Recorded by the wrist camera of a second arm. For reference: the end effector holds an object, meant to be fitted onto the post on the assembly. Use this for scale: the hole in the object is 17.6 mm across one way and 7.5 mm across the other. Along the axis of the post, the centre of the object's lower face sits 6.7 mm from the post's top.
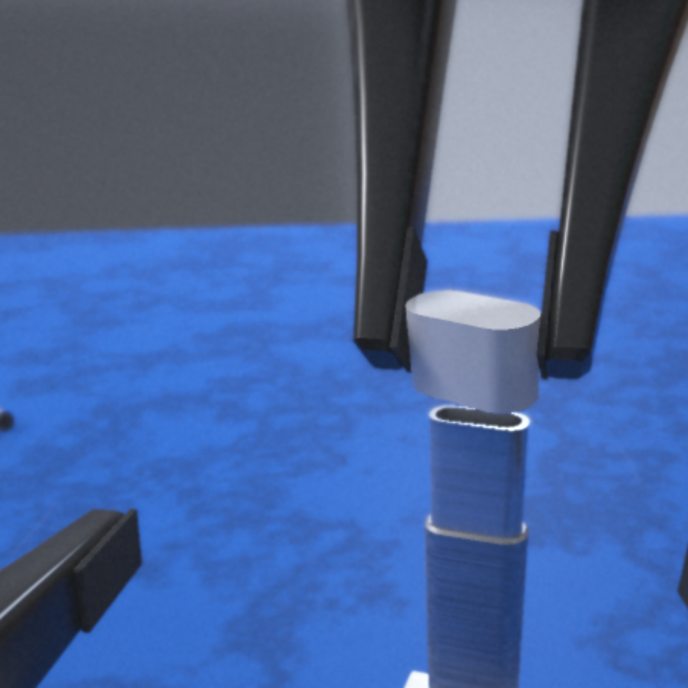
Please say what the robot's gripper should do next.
Tilt the object's top 2.8 deg right and 4.9 deg to the far side, pivoting on its bottom. Roll it 17.5 deg counterclockwise, as seen from its top. Move the object 0.8 mm right and 4.8 mm to the far side. Then guide it straight on.
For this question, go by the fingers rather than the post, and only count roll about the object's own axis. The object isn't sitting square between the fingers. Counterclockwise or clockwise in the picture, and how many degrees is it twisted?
Clockwise, 21.2°
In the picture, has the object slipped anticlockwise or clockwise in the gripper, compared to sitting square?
clockwise
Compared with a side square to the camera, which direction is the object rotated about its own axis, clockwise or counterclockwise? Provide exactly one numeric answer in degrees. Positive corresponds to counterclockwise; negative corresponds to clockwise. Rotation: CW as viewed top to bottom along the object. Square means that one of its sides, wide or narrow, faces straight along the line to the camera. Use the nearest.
-33.1
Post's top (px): (478, 417)
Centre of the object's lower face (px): (474, 390)
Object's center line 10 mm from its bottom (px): (472, 329)
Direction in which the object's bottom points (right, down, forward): [0.04, 0.82, 0.56]
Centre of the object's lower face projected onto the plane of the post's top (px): (473, 429)
